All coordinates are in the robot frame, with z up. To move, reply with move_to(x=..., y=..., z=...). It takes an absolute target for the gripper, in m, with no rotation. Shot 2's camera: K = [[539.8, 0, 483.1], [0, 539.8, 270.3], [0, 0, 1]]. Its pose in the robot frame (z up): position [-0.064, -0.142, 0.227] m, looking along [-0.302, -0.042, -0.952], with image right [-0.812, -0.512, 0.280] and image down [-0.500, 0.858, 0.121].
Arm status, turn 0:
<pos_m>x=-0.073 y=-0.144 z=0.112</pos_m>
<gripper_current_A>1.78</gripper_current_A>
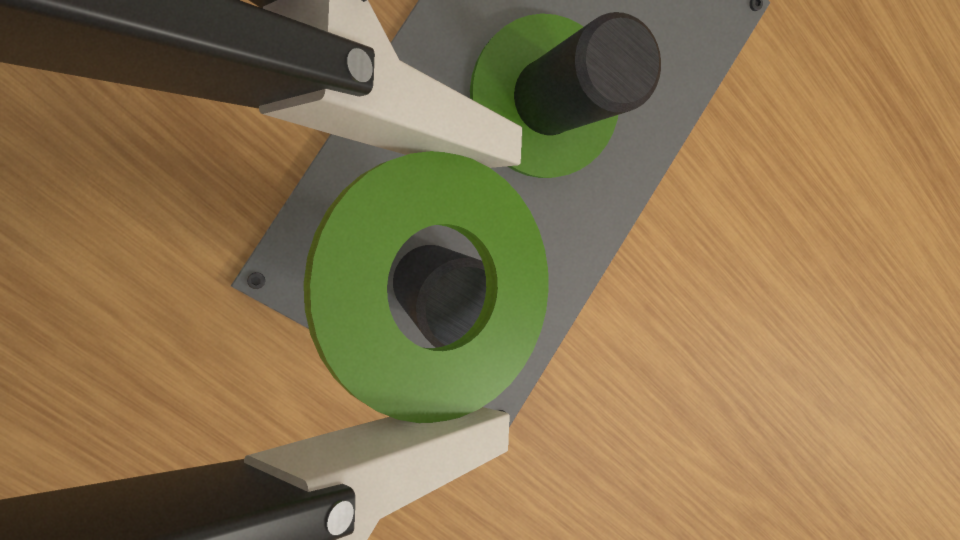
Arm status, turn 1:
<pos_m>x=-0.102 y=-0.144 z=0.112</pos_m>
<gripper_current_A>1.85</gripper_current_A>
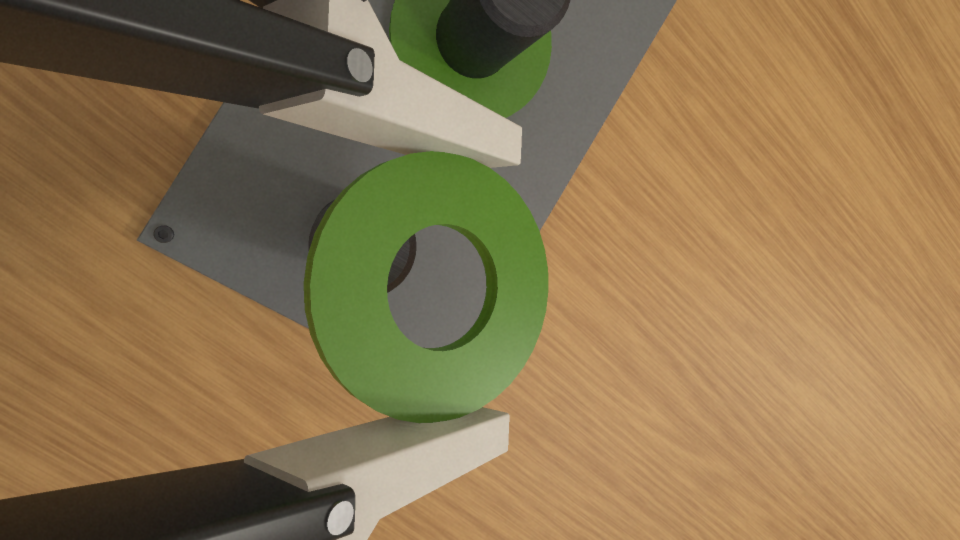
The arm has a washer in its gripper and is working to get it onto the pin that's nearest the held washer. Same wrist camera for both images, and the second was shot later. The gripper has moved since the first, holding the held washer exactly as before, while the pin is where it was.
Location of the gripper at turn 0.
x=-0.073 y=-0.144 z=0.112
